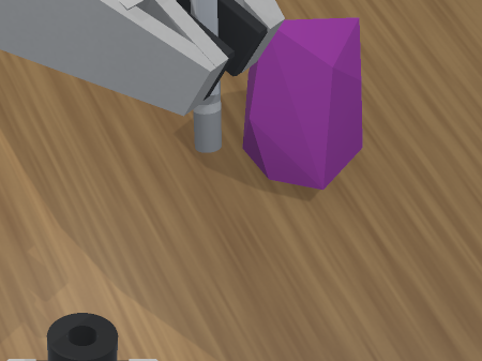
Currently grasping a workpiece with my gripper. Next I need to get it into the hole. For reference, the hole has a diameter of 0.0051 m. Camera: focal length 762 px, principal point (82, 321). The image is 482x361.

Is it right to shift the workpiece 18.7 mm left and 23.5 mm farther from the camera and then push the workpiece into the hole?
No. That move goes the wrong way. Swing the workpiece's back end 8° right and 4° closer to the camera, pivoting on its leading end. Shift the workpiece 18.7 mm left and 23.5 mm closer to the camera. Then guide it straight in.
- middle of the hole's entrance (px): (82, 335)
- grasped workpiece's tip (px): (208, 147)
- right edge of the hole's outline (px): (97, 336)
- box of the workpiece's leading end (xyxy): [194, 142, 221, 153]
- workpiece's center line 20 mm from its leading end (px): (204, 23)
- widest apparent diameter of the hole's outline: 30 px
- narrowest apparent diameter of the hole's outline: 20 px
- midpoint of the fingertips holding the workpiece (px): (235, 66)
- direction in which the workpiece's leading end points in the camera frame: [0.13, 0.81, 0.58]
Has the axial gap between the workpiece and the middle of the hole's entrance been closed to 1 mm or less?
no
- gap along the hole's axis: 22.8 mm
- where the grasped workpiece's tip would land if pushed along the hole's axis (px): (195, 258)
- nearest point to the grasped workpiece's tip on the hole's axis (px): (82, 218)
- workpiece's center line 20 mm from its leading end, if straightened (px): (222, 26)
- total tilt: 9°
